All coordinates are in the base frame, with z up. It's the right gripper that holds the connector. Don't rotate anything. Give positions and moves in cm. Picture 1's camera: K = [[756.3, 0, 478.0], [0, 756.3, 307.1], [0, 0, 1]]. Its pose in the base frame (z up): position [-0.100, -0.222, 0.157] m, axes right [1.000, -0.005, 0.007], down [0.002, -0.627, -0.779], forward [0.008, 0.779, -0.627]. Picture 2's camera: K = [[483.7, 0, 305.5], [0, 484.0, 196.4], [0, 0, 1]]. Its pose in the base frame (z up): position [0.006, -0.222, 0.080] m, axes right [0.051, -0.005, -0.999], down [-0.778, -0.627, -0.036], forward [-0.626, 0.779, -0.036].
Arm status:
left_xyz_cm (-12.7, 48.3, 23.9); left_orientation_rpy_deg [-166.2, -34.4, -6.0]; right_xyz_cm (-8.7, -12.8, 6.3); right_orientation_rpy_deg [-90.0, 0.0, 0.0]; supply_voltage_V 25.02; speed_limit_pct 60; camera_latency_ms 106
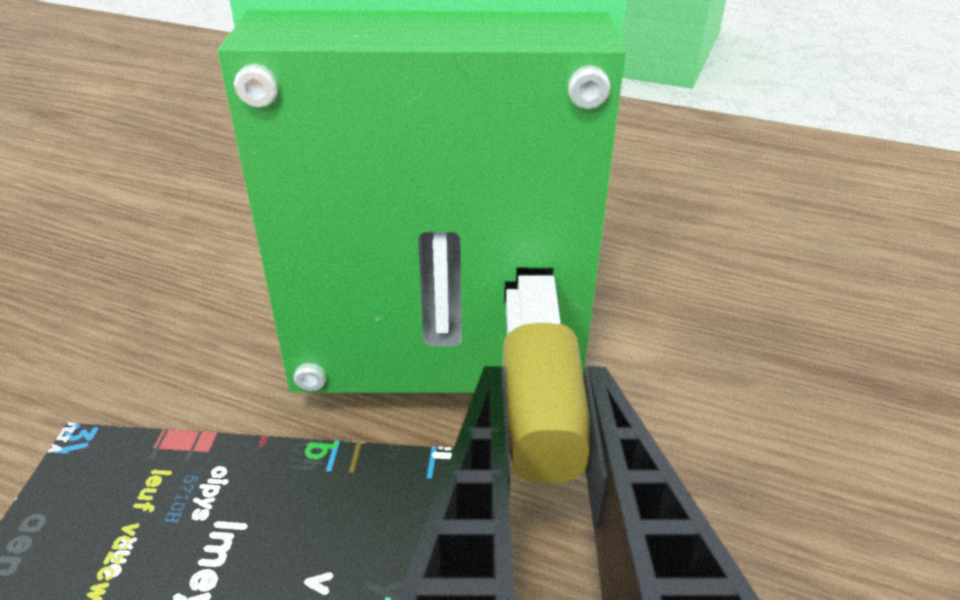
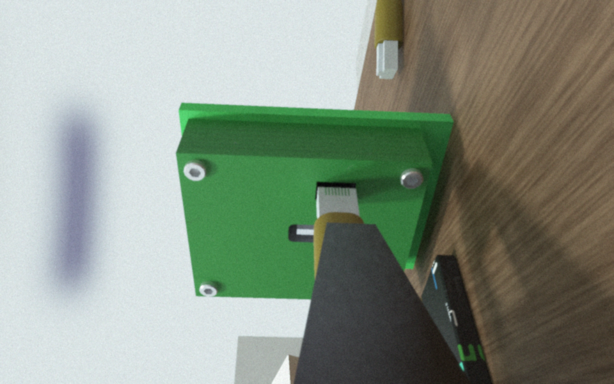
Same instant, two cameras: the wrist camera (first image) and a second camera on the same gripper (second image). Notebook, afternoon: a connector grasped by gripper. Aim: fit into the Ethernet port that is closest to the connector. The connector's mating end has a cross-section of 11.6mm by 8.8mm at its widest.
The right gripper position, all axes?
(-8.7, -12.8, 6.3)
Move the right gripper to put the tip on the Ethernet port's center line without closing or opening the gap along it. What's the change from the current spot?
(0.0, 0.0, 0.0)
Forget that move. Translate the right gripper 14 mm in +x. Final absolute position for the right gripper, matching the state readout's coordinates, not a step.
(-7.3, -12.8, 6.3)
